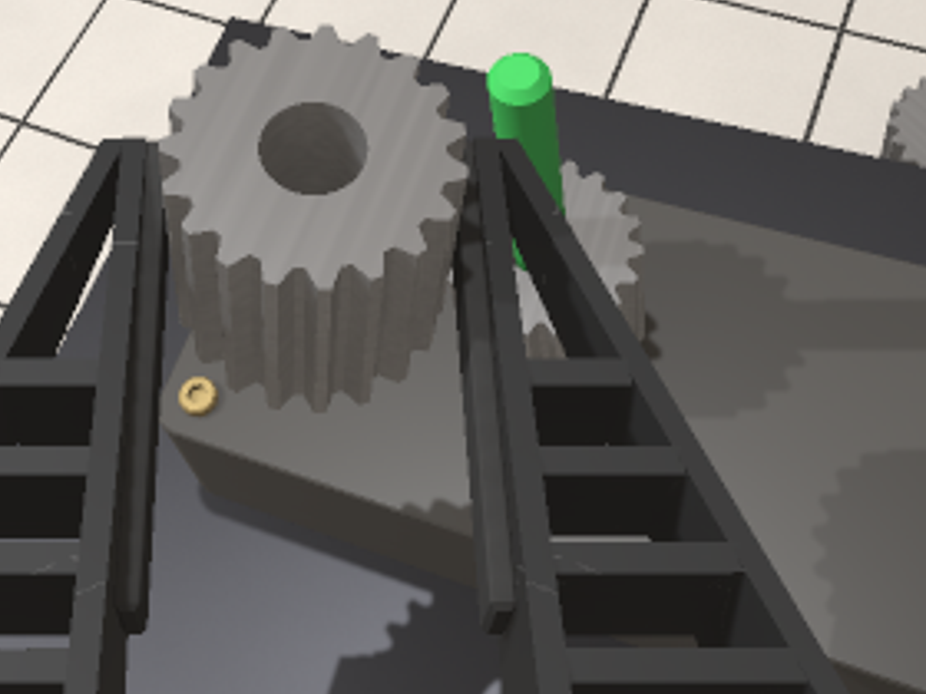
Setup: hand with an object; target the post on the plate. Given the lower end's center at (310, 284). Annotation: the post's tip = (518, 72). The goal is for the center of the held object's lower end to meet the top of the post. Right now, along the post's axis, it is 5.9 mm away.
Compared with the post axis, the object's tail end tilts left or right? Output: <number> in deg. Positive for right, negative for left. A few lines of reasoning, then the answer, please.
Lower end at (310, 284)
20 mm back along its center line: (312, 166)
If it were straight, that would be at (263, 166)
The difference has a component of 48.5 px right
At about 12.73 px/mm, that's 48.5 / 12.73 = 3.8 mm
Its tail end leans asin(3.8 / 20) = 11° that way, so its lower end points left
Answer: 11
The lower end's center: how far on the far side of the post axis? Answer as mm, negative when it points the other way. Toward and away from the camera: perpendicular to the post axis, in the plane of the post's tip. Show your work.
Lower end at (310, 284), post at (518, 72)
Gap along the axis ≈ 5.9 mm
Pushed straight on, it lands at (321, 314)
Its miss has a component of 191.0 px towards the camera
Scale that way ≈ 8.96 px/mm
Offset = 191.0 / 8.96 = 21.3 mm
Answer: -21.3
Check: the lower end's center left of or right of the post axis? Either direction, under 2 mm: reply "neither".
Left
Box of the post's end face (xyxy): [497, 55, 539, 89]
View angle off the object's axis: 27°
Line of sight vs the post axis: 35°
